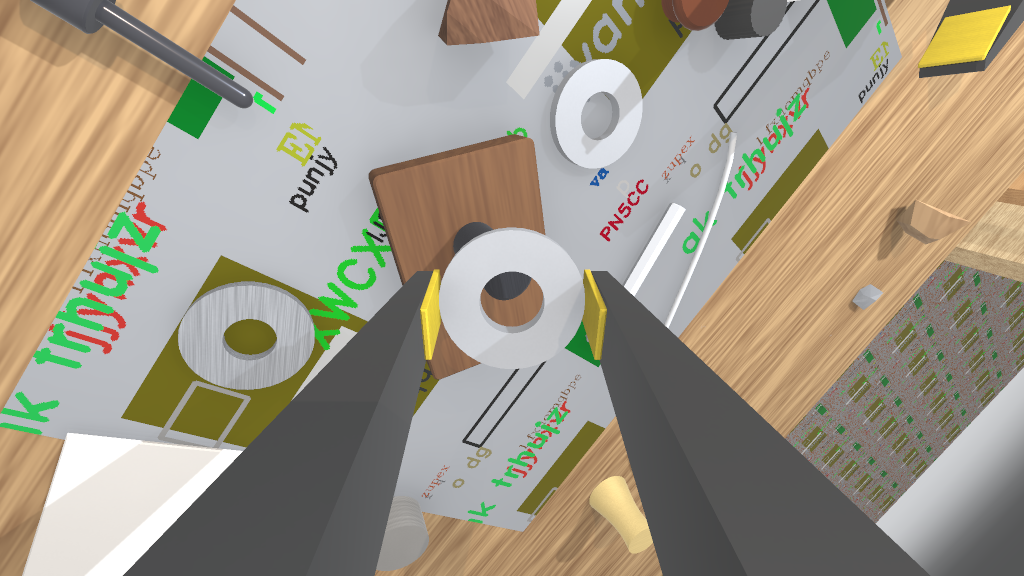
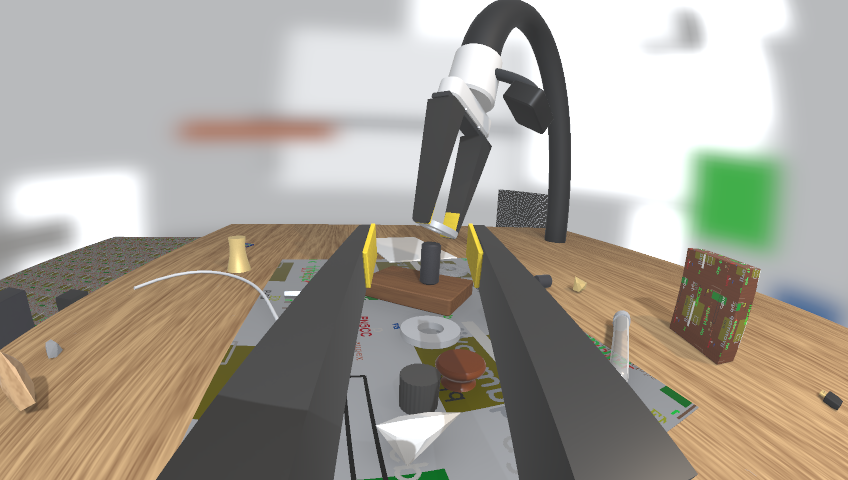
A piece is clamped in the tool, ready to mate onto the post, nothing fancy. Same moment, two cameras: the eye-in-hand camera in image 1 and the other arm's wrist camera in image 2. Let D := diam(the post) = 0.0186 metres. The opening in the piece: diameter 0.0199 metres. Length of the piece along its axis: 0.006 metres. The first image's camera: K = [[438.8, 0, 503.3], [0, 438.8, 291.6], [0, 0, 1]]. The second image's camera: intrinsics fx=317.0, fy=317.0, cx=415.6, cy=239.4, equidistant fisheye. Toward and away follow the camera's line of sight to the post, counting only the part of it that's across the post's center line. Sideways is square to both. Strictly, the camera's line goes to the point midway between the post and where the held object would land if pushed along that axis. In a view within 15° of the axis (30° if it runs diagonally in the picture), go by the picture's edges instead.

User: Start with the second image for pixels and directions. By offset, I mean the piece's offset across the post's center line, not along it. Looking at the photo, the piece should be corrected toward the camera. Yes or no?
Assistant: Yes
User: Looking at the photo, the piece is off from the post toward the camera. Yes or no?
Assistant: No
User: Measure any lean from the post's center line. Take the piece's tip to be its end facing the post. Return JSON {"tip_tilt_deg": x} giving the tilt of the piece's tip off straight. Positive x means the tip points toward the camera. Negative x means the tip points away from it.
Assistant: {"tip_tilt_deg": 14.0}
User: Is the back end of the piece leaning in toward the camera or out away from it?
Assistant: away
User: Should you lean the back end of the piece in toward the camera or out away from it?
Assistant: toward
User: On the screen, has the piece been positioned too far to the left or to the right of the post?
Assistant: It has been positioned too far to the right.
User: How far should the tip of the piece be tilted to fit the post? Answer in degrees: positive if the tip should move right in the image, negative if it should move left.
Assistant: +19.8°
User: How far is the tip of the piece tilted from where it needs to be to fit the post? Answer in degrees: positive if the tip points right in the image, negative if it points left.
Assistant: -19.8°
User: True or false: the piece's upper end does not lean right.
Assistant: false
